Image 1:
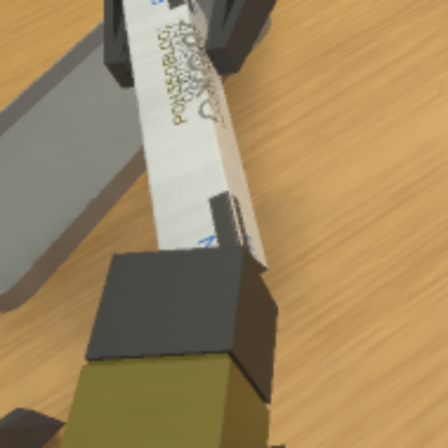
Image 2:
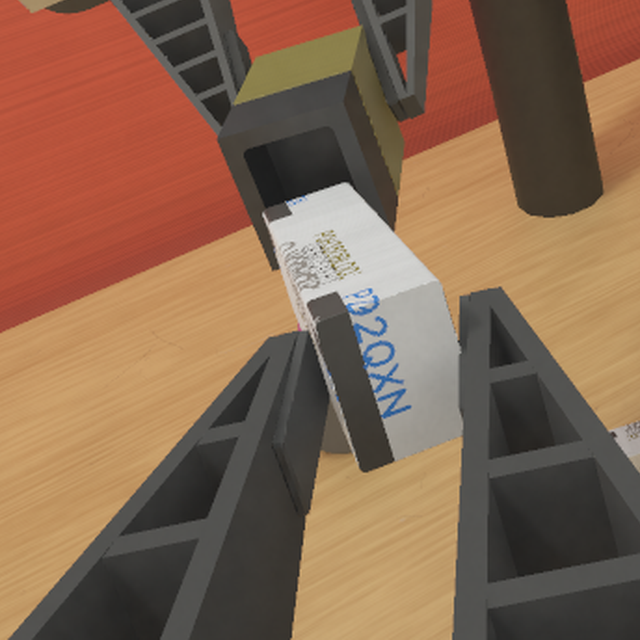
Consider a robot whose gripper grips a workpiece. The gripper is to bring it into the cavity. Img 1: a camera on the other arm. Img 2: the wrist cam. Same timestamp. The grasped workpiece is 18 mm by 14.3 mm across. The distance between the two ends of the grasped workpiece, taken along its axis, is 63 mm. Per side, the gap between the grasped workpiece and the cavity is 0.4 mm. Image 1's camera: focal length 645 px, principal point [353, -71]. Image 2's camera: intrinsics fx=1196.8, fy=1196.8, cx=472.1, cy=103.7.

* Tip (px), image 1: [219, 275]
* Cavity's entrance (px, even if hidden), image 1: [200, 282]
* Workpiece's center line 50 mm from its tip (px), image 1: [174, 51]
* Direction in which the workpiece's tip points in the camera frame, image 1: [0.34, 0.69, -0.64]
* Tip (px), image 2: [322, 248]
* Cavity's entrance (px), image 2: [306, 189]
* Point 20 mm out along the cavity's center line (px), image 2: [290, 249]
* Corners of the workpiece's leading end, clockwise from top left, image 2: [261, 209], [348, 181], [380, 285], [295, 315]
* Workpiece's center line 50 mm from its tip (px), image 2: [379, 341]
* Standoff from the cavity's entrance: 5 mm
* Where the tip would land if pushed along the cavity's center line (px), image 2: [325, 234]
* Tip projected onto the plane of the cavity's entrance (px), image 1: [215, 303]
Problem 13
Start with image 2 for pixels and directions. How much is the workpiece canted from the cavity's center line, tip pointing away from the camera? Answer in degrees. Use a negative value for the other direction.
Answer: 18.6
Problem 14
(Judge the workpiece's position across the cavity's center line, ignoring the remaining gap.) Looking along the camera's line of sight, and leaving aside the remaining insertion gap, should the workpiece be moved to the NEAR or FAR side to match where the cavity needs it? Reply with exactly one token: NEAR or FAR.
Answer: NEAR
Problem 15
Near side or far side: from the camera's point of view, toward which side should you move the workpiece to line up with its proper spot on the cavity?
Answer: Near side
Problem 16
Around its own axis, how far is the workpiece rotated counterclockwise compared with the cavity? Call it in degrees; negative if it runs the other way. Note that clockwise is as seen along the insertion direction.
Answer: -3.4
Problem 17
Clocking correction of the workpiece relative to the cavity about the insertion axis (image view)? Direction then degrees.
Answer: CCW 3.4 deg
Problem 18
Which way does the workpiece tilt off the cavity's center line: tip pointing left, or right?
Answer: Left
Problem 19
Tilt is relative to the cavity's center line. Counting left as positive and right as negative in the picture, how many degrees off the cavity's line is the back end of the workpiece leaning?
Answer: -9.9°
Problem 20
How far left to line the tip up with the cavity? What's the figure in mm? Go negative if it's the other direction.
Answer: 5
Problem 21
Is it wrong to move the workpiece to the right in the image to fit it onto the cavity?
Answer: Yes
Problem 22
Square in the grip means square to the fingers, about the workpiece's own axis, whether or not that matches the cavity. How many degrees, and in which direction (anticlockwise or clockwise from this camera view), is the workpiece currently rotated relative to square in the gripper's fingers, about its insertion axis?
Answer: 1.8°, anticlockwise
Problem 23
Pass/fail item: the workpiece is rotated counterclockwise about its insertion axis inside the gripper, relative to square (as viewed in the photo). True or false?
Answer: True
